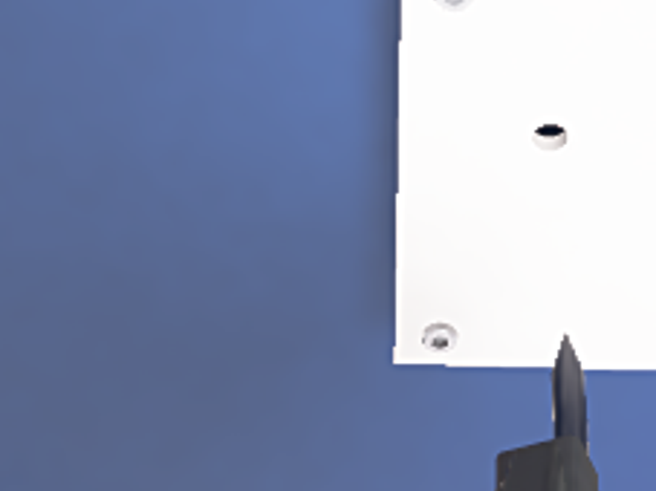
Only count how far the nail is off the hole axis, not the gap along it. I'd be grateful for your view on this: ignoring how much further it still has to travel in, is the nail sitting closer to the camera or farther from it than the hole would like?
farther
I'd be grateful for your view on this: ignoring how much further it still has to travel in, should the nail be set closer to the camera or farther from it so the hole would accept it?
closer
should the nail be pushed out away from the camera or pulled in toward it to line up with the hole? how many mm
pulled in toward the camera, 1 mm
